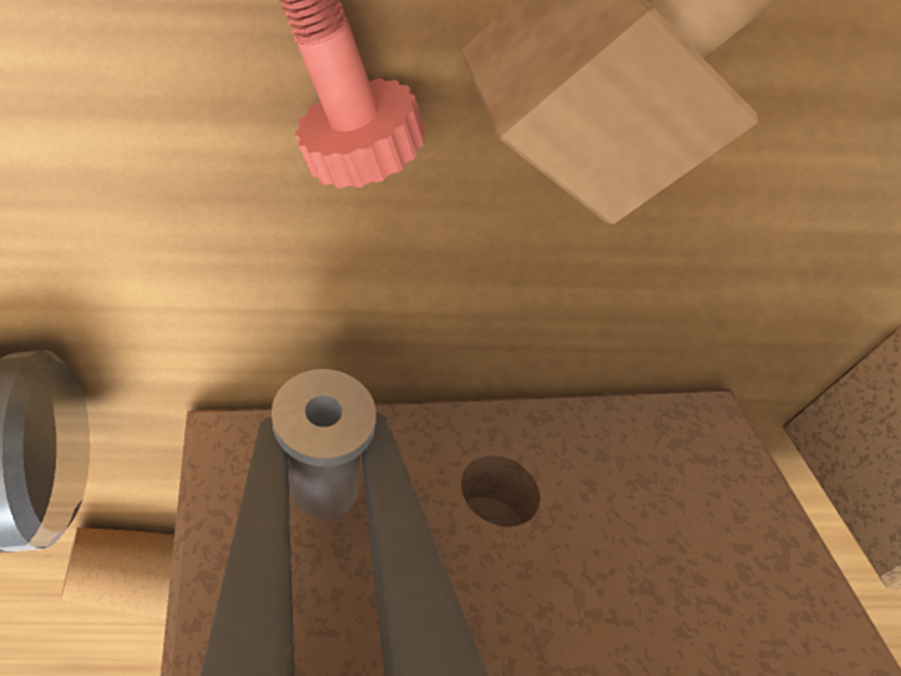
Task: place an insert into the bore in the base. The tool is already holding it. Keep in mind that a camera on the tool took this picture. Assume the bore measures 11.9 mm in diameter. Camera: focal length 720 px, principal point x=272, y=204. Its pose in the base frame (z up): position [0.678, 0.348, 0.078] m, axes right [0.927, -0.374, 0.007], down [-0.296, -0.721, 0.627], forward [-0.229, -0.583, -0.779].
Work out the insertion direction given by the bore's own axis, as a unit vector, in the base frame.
[-0.32, -0.95, 0.00]
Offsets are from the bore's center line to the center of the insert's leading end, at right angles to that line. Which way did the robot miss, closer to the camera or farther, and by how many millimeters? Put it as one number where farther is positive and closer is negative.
-8 mm
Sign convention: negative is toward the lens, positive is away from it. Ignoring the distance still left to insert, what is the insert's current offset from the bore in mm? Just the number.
-8
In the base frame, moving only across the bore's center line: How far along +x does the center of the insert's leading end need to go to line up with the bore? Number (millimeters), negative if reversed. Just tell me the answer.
26
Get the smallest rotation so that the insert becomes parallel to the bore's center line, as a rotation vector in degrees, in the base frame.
[0, 0, 1]
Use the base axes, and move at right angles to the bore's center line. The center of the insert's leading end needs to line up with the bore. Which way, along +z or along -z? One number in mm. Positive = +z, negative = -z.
-1
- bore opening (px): x=499, y=489
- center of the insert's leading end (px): x=324, y=485
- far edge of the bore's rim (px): x=500, y=456
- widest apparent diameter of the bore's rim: 83 px
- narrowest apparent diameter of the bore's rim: 66 px
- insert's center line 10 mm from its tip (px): x=323, y=448
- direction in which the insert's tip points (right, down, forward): [0.05, 0.78, 0.63]
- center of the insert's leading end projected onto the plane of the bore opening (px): x=324, y=504
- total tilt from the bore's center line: 1 degree
